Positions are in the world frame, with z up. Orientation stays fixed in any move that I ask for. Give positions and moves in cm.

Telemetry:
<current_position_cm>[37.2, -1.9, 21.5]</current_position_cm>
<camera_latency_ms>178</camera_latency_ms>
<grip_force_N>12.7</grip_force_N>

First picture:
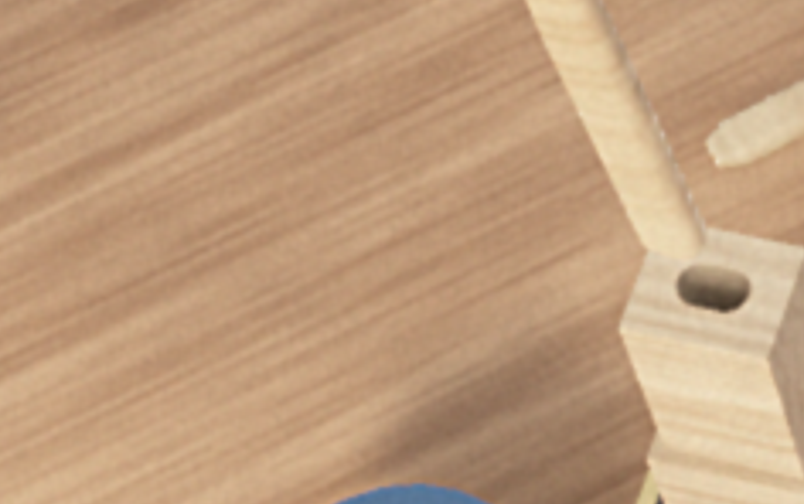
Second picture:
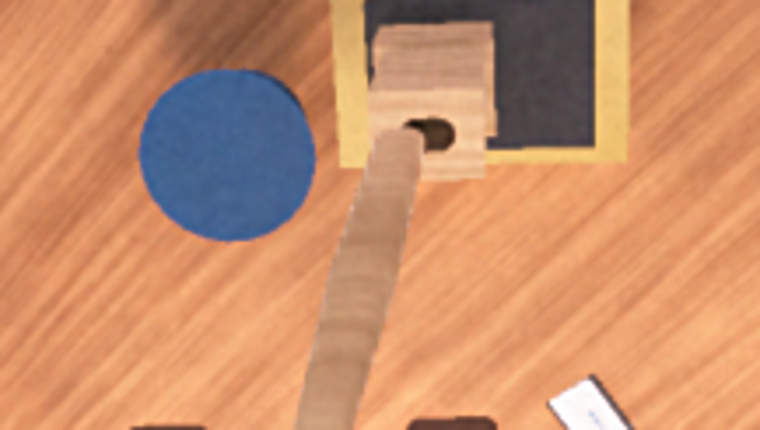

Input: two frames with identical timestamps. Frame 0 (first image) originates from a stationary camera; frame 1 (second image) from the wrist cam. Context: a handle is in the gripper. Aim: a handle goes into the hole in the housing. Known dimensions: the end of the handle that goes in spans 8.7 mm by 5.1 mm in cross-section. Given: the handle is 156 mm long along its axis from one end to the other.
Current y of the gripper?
-1.9 cm
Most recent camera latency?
178 ms
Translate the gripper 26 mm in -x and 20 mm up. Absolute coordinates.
[34.6, -1.9, 23.5]
